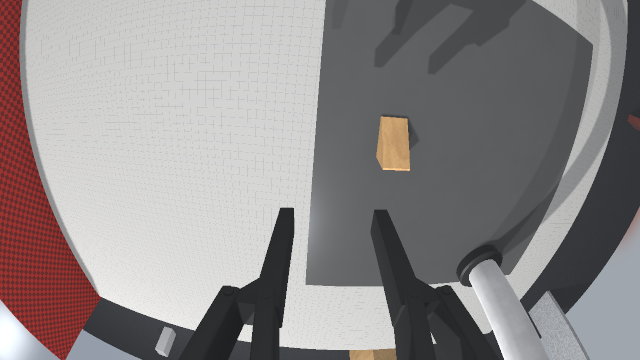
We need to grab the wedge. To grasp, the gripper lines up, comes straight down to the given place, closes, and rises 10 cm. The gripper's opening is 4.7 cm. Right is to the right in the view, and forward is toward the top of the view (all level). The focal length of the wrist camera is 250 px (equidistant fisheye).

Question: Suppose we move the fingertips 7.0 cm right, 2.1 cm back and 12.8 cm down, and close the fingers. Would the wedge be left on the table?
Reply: No
